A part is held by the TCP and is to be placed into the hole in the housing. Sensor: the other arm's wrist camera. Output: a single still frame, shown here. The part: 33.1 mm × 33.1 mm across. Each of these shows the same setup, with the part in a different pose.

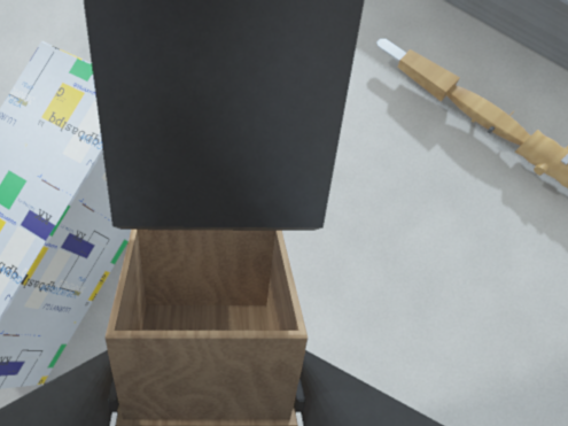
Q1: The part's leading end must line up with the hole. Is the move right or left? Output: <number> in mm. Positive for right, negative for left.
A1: -1.7

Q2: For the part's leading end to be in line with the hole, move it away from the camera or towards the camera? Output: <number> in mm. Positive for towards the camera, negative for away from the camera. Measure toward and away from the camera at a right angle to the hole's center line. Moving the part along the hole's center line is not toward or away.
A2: 2.4

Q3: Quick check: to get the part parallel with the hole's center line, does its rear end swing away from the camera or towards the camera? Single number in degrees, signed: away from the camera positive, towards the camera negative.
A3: -5

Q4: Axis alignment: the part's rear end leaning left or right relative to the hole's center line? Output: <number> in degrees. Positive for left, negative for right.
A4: 0

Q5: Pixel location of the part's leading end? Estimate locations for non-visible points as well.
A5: (215, 191)

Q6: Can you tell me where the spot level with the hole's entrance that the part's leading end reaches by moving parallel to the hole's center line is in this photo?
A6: (214, 265)

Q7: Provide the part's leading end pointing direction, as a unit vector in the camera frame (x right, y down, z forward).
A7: [-0.01, 0.83, 0.56]

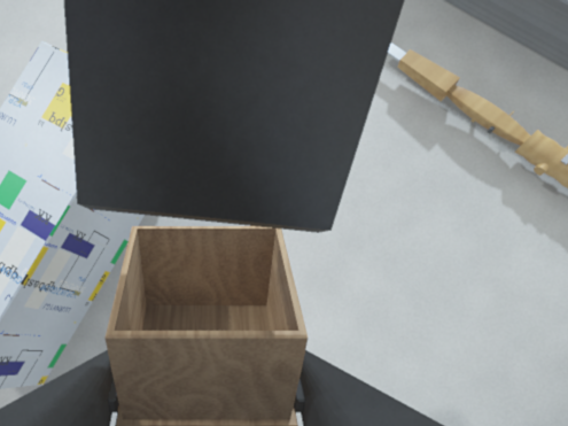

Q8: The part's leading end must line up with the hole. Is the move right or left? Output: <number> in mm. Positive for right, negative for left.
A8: 0.0

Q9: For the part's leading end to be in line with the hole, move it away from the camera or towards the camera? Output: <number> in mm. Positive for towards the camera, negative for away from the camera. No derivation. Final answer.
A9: -6.8

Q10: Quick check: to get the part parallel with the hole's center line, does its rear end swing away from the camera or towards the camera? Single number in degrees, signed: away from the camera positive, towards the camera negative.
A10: -4

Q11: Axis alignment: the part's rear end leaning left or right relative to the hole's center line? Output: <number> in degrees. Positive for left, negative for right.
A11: -6

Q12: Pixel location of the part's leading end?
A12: (206, 176)

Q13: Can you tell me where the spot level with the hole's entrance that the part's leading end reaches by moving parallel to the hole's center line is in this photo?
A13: (206, 293)

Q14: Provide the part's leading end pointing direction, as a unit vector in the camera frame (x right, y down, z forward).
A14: [-0.11, 0.81, 0.57]

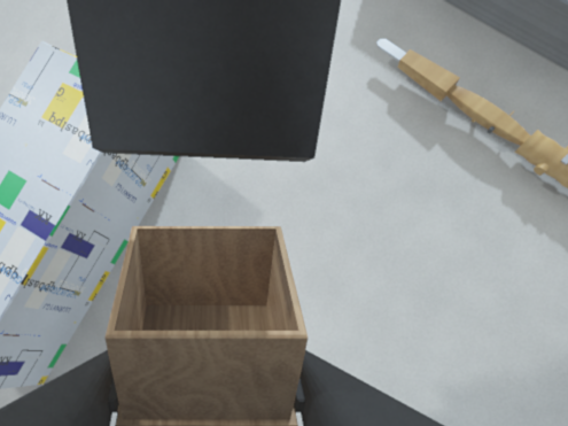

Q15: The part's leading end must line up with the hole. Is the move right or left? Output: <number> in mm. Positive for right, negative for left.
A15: -0.9

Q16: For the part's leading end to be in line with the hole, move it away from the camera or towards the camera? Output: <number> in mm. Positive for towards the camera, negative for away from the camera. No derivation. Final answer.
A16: 6.1

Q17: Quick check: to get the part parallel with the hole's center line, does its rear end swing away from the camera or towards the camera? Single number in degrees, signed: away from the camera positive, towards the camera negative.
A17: 0

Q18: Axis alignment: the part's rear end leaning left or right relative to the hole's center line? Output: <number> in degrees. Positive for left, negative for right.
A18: 0

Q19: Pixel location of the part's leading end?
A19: (211, 121)

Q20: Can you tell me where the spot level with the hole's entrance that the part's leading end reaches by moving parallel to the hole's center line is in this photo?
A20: (210, 255)

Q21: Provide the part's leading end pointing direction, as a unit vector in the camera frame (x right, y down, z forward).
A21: [0.00, 0.77, 0.63]

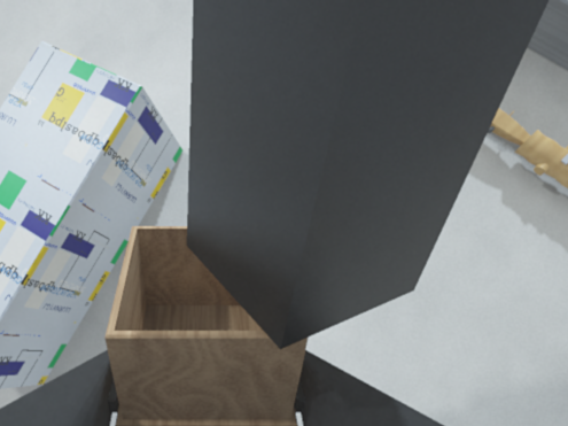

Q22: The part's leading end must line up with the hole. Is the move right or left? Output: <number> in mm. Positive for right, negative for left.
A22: -18.2

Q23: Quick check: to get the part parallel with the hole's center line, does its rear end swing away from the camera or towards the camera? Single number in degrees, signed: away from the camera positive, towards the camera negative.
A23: -1

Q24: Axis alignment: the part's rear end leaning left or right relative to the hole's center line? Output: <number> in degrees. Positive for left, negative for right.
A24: -3

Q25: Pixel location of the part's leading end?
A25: (294, 271)

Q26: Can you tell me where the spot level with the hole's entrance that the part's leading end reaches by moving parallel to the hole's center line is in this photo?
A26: (293, 276)

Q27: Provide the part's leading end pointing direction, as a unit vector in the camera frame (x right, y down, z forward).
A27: [-0.05, 0.78, 0.63]
